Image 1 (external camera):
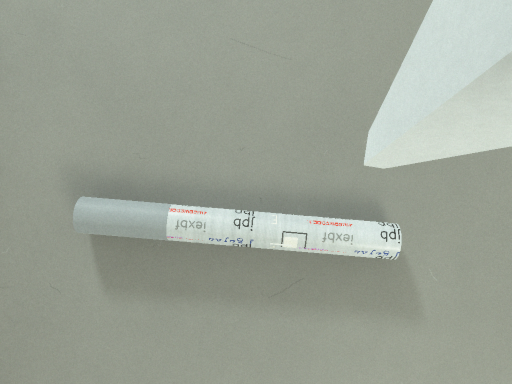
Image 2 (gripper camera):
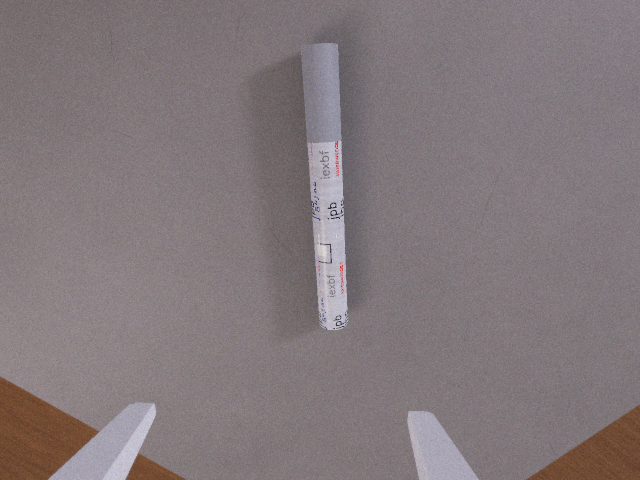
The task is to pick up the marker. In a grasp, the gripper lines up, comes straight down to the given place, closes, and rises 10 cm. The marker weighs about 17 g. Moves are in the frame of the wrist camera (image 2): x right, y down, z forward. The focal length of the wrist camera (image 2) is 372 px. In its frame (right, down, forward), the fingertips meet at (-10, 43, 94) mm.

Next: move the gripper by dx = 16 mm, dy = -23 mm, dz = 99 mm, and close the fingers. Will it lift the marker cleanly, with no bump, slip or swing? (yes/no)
no

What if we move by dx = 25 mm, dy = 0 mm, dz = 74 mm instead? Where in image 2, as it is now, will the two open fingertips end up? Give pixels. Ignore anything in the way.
(282, 334) and (423, 337)

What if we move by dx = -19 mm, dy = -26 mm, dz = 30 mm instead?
(137, 291) and (328, 296)

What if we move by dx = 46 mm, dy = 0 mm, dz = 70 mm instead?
(329, 336) and (475, 340)

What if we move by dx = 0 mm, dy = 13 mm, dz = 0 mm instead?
(155, 457) and (407, 465)

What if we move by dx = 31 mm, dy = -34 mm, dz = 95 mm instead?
(298, 257) and (424, 260)

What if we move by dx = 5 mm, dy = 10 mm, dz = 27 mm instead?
(206, 402) and (402, 408)
